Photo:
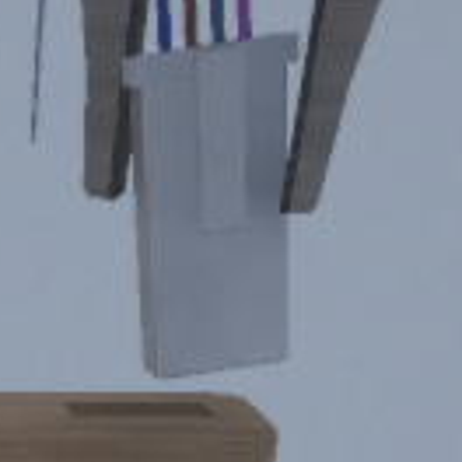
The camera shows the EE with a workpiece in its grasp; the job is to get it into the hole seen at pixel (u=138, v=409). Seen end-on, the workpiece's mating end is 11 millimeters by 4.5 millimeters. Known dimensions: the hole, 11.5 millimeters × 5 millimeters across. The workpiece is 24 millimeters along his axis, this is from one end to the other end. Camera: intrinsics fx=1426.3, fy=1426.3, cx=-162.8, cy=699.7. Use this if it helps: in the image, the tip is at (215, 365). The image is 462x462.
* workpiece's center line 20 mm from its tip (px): (207, 104)
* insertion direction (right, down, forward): [0.00, 0.91, 0.42]
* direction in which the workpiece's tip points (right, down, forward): [0.14, 0.90, 0.42]
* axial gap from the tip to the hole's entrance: 3.1 mm
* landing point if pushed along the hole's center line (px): (211, 402)
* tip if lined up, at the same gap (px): (141, 371)
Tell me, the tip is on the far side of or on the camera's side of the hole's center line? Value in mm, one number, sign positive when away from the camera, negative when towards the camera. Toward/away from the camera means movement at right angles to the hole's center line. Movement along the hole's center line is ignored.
3.6
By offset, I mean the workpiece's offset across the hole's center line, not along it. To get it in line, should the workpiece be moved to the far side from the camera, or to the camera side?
To the camera side, 3.6 mm.
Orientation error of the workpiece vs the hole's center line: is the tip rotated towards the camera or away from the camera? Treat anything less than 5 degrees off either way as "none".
none
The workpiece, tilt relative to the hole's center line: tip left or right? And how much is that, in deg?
right, 8.0 degrees
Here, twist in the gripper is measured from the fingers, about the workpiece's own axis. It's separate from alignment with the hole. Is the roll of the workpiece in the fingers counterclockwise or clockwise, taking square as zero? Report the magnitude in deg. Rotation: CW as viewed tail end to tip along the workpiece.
counterclockwise, 20.0 degrees
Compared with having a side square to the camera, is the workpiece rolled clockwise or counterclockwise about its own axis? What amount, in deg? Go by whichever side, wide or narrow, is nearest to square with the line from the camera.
counterclockwise, 16.3 degrees
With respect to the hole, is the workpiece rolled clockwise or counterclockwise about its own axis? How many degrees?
counterclockwise, 3.3 degrees
